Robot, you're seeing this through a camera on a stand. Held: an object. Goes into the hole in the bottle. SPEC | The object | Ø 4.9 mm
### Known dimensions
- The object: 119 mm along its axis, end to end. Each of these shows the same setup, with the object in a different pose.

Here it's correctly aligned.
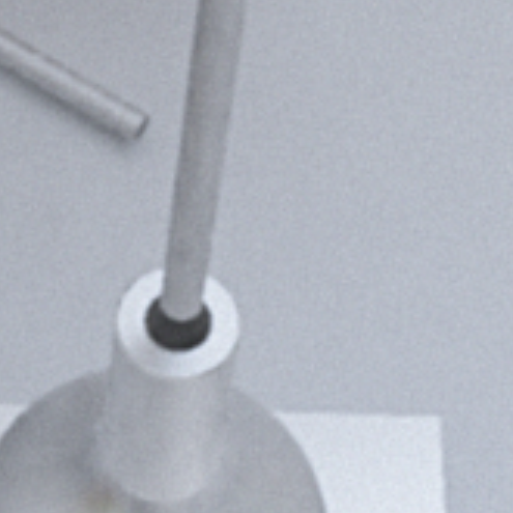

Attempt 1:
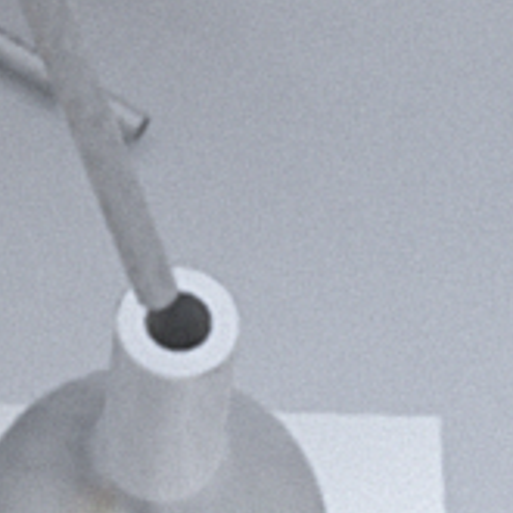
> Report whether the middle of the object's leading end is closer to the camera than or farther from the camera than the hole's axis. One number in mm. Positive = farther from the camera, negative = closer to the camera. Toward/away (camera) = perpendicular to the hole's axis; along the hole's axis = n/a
-3.6
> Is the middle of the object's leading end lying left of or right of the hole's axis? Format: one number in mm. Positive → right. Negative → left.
-2.9
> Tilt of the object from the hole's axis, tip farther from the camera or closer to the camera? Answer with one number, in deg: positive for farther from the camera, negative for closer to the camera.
-5
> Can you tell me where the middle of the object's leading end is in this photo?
(156, 290)
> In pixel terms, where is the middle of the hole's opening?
(178, 321)
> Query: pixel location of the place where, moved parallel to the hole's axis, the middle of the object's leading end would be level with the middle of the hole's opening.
(149, 346)

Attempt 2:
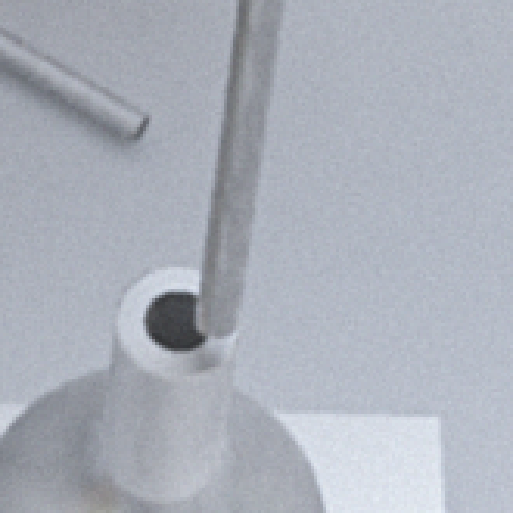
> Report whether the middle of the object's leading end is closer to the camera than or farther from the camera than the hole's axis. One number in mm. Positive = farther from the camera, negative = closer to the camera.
-2.2
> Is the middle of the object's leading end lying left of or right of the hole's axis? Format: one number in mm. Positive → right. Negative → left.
4.2
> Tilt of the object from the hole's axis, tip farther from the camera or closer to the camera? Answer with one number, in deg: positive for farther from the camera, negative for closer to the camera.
-17
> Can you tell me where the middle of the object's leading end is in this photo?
(216, 322)
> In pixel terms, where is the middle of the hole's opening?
(178, 321)
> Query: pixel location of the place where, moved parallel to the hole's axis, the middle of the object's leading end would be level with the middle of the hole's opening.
(212, 344)

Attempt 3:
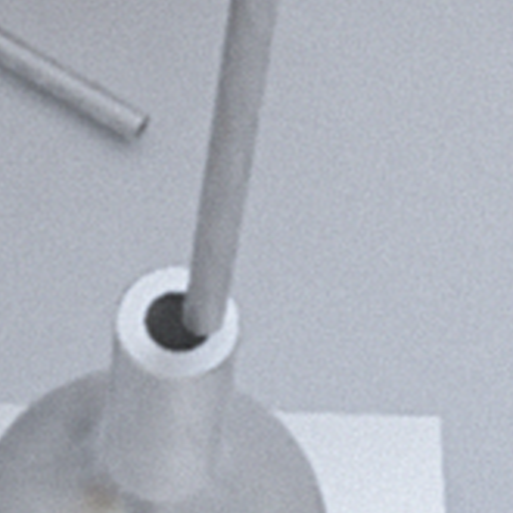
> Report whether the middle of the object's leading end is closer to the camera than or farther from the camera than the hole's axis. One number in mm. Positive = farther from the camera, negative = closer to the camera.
0.8
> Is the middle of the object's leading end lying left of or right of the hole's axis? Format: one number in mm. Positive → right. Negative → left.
2.8
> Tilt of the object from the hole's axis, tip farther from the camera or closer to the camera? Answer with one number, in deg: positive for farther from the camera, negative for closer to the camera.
1
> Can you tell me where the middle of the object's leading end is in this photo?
(203, 316)
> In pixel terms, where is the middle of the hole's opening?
(178, 321)
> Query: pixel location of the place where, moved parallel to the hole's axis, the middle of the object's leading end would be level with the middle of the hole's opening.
(203, 318)

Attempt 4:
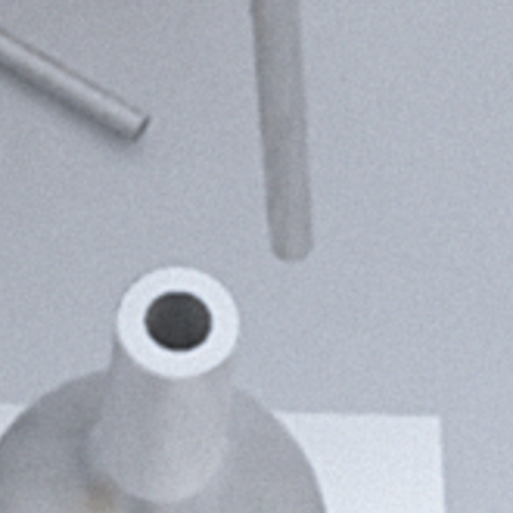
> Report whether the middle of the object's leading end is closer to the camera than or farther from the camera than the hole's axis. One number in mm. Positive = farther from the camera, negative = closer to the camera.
-0.1
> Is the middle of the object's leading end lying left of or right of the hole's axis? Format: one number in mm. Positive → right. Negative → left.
11.0
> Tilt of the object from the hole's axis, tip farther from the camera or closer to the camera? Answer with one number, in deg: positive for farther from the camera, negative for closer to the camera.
0
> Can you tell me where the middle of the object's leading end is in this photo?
(291, 242)
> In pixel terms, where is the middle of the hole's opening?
(178, 321)
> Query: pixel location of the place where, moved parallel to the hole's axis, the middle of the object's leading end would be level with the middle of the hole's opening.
(274, 338)

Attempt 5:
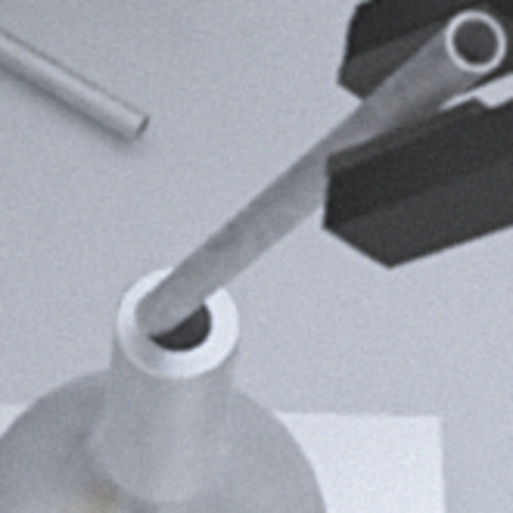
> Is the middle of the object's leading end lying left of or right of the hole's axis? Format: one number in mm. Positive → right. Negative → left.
-2.7
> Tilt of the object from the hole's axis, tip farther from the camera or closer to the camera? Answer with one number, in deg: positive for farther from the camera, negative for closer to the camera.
16
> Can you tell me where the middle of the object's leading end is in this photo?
(155, 314)
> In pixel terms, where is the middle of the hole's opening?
(178, 321)
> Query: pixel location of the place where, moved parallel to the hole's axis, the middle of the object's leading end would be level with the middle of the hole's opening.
(154, 318)

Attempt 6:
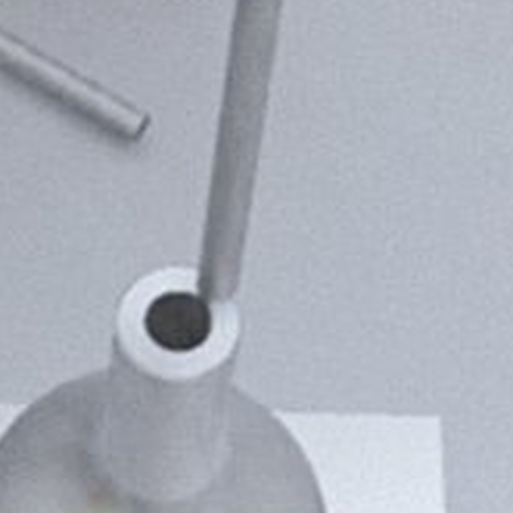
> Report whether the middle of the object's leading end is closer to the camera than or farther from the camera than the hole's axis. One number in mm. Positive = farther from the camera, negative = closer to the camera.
5.3
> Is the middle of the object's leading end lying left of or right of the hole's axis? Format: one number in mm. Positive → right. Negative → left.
3.7
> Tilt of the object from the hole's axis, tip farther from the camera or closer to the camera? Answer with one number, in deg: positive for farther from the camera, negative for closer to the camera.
-3
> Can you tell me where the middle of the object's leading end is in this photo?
(217, 283)
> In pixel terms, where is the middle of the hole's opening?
(178, 321)
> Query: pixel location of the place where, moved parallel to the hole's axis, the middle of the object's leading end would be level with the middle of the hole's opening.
(217, 284)
